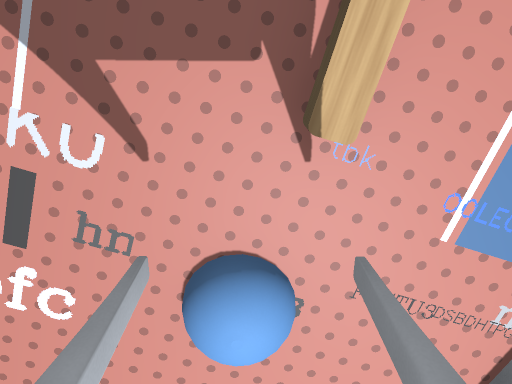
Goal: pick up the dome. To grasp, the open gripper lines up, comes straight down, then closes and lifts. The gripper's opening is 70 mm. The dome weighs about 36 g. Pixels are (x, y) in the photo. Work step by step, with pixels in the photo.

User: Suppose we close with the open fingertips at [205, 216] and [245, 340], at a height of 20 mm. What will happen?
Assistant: Way in: a finger hits the dome at [241, 355].
Answer: A finger hits the dome on the way in.
